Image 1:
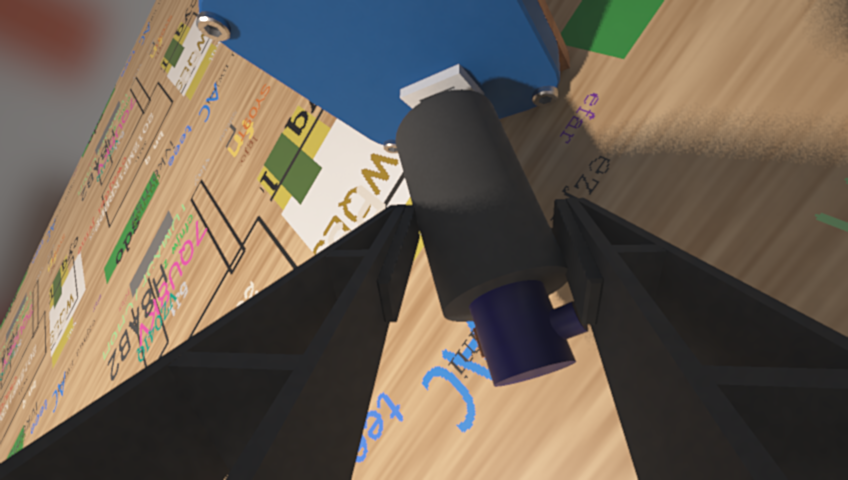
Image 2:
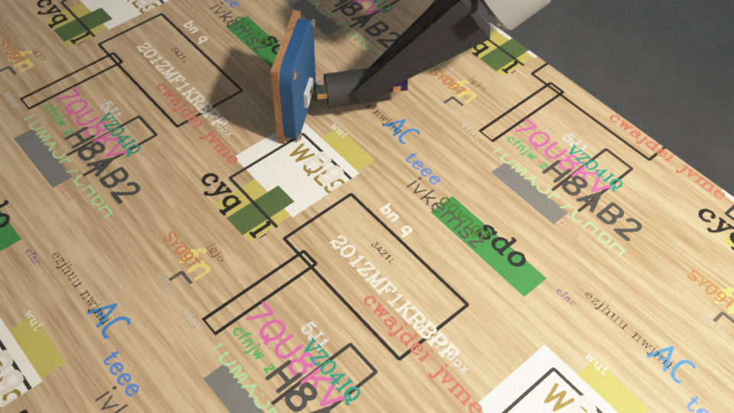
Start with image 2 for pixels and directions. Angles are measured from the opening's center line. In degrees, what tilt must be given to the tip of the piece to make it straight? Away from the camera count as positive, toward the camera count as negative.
+14°
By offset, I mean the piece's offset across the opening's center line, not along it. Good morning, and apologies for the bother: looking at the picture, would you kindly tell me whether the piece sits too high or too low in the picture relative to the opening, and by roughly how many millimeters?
Too high, by 1.3 mm
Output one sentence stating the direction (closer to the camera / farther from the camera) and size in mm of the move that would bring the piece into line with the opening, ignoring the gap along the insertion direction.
Move it 1.3 mm farther from the camera.
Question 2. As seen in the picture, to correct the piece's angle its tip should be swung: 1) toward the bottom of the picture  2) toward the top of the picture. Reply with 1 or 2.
2
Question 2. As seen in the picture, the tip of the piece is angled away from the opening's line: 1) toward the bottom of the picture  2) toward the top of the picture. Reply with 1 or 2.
1
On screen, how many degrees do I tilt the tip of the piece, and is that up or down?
16°, up
